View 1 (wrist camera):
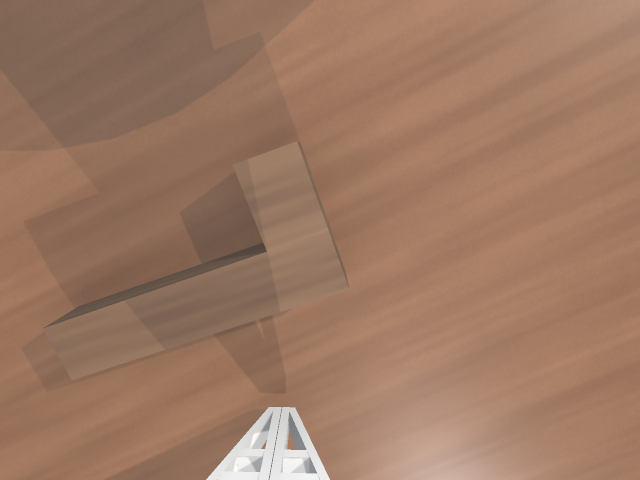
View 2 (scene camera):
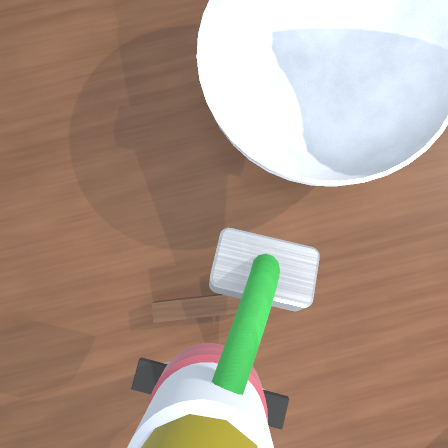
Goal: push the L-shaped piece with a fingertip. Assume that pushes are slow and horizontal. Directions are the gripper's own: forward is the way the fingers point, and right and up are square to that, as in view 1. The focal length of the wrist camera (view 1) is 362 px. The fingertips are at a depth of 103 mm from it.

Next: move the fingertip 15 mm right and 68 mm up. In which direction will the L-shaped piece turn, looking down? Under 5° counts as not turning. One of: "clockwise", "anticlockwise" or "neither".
anticlockwise
